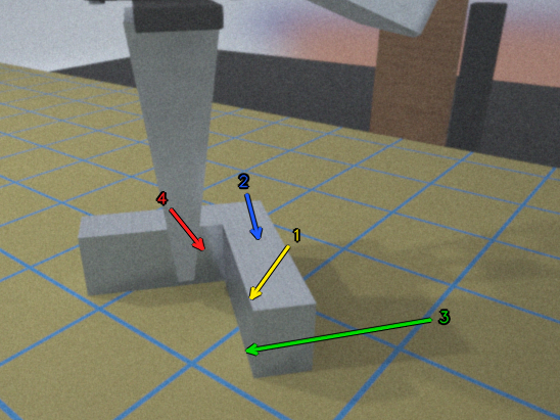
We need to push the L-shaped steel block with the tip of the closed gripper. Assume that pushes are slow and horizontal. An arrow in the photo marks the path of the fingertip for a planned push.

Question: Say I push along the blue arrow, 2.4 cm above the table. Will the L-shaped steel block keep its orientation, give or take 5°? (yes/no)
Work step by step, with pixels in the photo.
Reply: The push goes from [247, 194] to [258, 237].
In the photo, it goes mostly down.
The center of mass is at [211, 264]. Projected to the push's height, it's at [211, 246].
The push's line passes right of the center of mass.
Pushing down, right of the center of mass, turns it clockwise.
Answer: no
